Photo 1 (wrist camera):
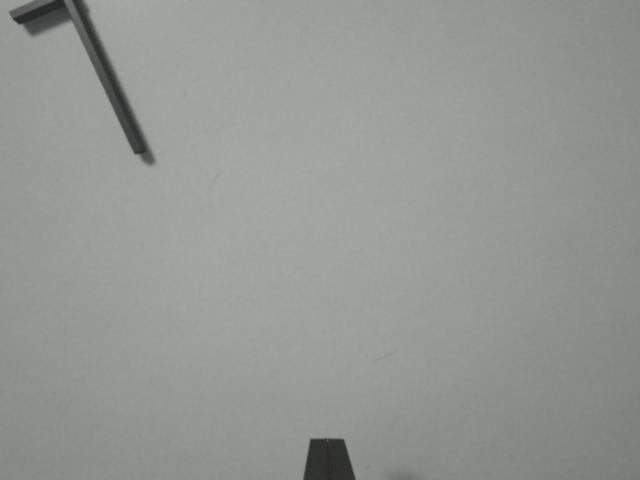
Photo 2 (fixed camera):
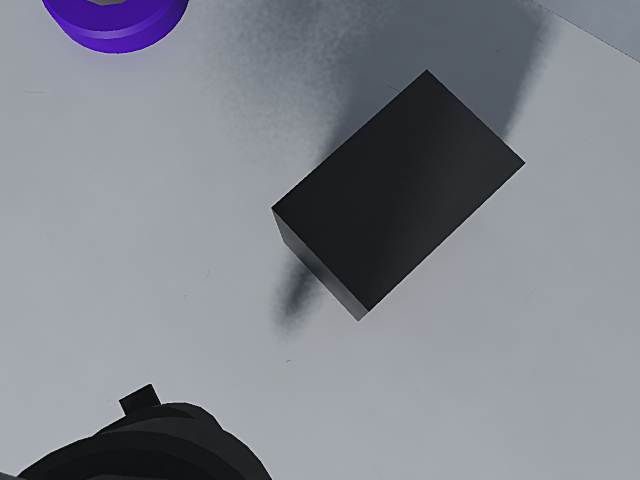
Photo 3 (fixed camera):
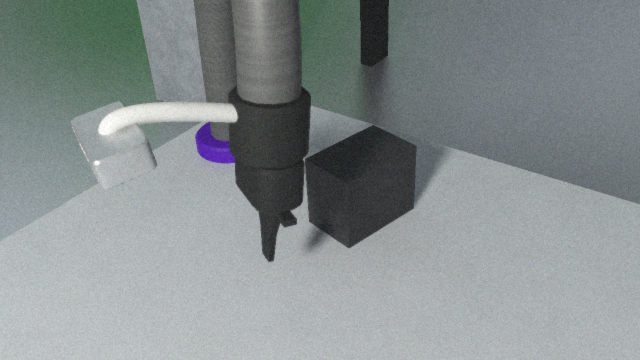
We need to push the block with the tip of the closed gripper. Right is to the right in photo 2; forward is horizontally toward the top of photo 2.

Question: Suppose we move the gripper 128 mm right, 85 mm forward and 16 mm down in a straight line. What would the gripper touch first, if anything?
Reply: Nothing
